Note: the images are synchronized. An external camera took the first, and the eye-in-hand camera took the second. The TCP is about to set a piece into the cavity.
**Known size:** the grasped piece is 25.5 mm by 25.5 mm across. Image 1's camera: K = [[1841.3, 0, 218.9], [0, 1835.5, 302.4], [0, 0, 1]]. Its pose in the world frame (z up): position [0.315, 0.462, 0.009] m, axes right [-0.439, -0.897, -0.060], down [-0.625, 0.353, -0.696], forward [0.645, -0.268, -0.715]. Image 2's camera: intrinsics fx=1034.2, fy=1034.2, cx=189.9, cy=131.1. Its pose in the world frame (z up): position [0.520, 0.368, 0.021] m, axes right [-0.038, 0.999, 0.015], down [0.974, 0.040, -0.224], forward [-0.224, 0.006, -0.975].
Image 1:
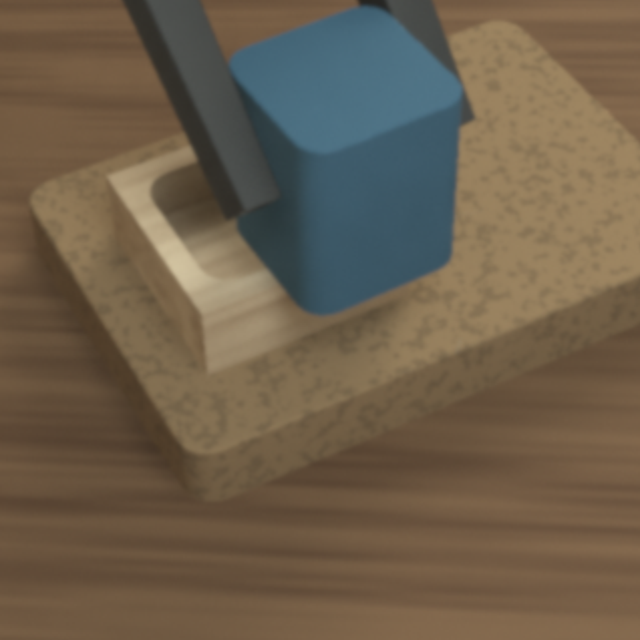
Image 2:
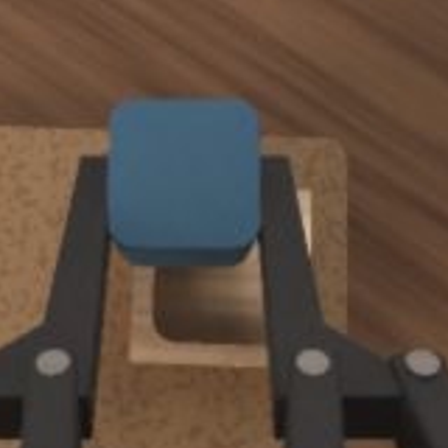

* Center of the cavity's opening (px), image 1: (254, 204)
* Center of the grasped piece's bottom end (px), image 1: (343, 240)
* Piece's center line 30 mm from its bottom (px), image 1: (343, 80)
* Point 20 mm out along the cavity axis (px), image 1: (248, 102)
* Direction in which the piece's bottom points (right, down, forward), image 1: [0.05, 0.70, 0.71]
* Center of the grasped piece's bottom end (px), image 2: (185, 202)
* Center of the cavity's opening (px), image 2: (222, 274)
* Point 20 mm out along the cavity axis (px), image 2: (227, 264)
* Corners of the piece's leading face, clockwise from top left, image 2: (121, 138), (249, 138), (251, 267), (119, 267)
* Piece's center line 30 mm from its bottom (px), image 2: (184, 173)
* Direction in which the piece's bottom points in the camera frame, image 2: [0.00, 0.23, 0.97]
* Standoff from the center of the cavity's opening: 0.3 mm
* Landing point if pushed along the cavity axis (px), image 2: (185, 202)
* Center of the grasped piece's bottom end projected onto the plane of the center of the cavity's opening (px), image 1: (343, 241)
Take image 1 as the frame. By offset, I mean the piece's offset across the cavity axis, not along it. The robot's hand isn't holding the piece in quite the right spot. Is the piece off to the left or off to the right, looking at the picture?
It's off to the right.
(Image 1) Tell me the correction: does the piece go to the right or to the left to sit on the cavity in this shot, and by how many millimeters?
To the left, 13.0 millimeters
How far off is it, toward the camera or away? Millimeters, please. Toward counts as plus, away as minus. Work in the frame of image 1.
+9.0 mm
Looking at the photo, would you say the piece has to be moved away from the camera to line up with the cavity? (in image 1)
Yes
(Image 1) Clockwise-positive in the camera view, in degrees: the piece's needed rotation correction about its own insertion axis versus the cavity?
2.2°
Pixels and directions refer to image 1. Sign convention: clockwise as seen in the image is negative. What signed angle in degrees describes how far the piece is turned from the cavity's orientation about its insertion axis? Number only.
2.2
